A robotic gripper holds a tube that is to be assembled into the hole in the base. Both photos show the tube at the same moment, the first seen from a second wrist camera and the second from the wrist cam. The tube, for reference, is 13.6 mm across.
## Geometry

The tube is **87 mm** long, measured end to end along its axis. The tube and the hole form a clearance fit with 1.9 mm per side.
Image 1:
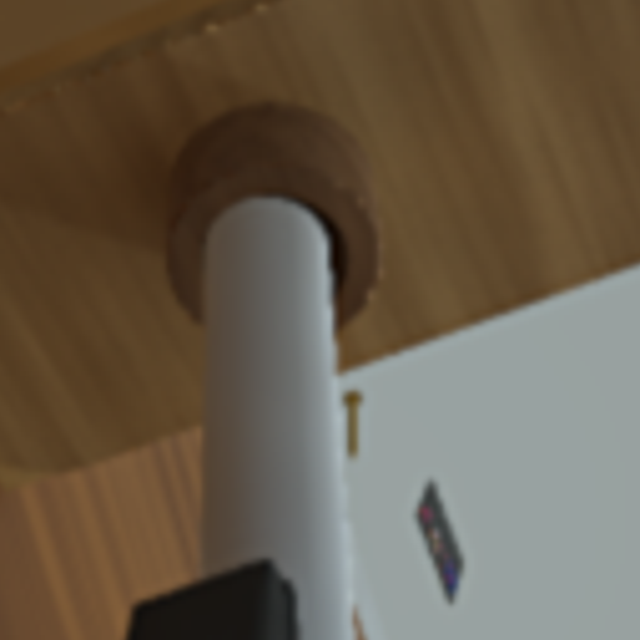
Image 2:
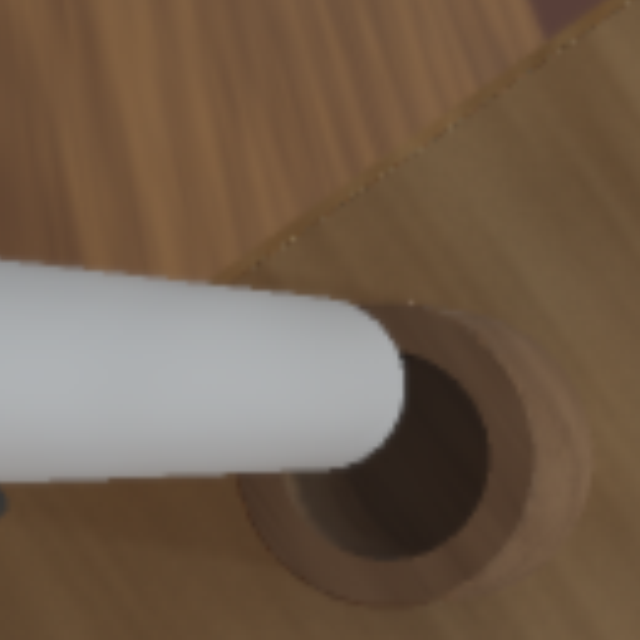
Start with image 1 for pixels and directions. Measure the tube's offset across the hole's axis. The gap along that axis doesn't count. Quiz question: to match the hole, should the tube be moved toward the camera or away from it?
Away from it

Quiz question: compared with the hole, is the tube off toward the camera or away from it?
Toward it

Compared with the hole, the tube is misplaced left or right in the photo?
Left
